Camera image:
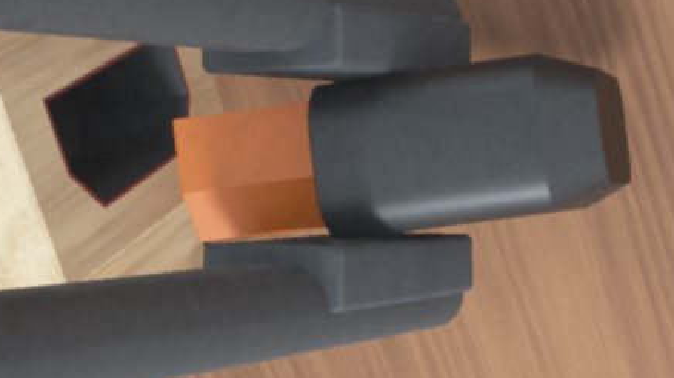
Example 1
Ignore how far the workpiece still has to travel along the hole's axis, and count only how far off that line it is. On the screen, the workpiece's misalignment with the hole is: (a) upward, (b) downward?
(b) downward

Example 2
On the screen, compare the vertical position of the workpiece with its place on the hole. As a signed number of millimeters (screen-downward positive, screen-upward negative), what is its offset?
+8.1 mm

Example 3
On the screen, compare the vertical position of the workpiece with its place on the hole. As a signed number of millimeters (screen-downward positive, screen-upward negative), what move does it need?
-8.1 mm

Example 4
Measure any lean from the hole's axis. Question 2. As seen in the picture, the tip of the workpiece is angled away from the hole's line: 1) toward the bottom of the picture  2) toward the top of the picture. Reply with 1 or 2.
1

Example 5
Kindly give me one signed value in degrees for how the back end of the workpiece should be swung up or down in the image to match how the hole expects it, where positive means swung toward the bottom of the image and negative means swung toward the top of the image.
+4°

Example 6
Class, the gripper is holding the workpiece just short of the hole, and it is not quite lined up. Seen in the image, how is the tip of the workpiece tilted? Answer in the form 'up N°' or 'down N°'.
down 4°

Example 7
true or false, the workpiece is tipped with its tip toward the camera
true

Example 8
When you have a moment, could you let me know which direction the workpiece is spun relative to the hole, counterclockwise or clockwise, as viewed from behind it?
Clockwise

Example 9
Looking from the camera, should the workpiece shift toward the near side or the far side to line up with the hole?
Near side

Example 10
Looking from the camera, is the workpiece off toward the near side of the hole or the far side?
Far side

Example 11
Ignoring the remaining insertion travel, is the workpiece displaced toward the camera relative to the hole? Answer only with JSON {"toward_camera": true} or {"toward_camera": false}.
{"toward_camera": false}
